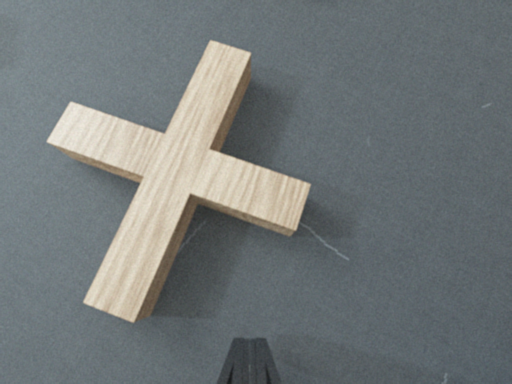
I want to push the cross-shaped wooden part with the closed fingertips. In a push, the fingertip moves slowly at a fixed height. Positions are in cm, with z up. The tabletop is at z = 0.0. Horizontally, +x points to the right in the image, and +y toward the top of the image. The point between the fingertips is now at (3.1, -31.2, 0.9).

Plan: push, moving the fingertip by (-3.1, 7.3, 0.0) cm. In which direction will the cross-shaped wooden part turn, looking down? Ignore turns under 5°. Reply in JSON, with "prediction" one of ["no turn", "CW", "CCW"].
{"prediction": "no turn"}
